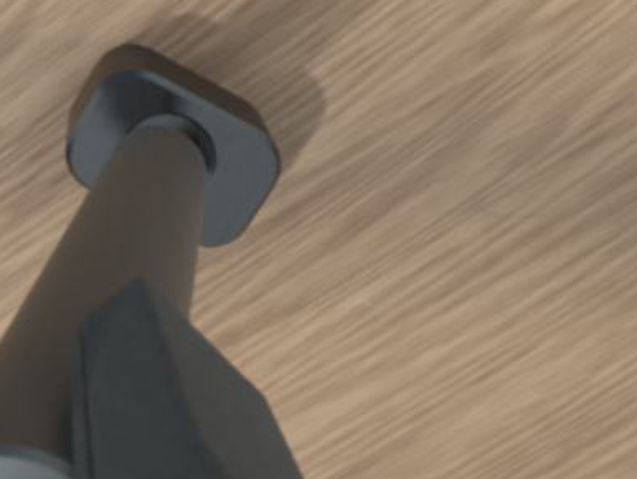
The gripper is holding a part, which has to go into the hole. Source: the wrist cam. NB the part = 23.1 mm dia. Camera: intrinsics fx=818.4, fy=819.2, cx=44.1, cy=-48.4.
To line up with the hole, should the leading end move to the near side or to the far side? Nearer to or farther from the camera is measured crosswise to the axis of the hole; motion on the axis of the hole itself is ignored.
far side
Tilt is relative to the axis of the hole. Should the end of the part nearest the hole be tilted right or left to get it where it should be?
left
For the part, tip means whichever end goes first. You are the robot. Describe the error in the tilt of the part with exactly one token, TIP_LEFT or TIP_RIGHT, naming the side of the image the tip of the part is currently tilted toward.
TIP_RIGHT
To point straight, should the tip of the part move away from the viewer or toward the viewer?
toward
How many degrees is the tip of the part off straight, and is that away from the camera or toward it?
12°, away from the camera
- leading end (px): (157, 174)
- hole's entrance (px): (166, 158)
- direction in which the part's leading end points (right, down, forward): [0.23, -0.01, 0.97]
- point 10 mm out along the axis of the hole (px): (170, 176)
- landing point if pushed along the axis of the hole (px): (150, 136)
